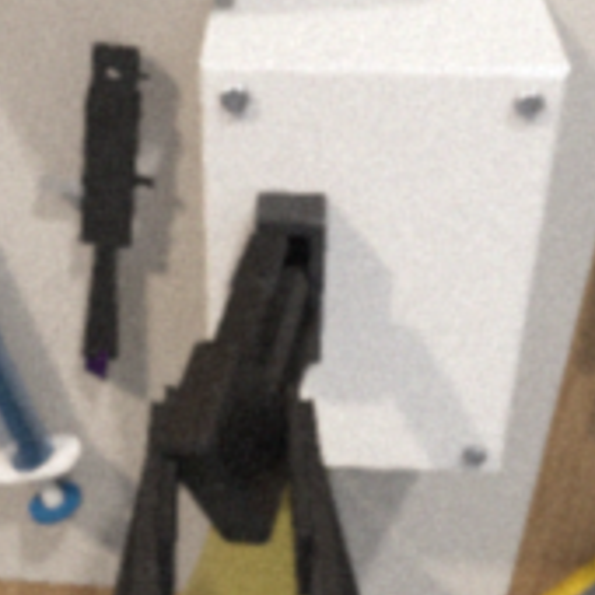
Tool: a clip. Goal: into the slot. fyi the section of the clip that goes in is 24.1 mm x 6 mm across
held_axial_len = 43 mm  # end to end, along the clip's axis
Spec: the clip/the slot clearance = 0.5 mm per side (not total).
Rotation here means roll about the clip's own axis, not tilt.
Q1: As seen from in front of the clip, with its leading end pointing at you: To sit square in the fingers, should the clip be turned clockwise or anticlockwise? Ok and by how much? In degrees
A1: Anticlockwise, 21 deg

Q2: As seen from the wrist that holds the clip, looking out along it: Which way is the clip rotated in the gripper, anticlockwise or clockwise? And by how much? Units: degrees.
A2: Anticlockwise, 21 deg

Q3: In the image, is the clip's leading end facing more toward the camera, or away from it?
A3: Away

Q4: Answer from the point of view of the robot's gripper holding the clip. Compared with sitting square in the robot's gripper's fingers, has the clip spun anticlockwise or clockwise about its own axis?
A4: Anticlockwise
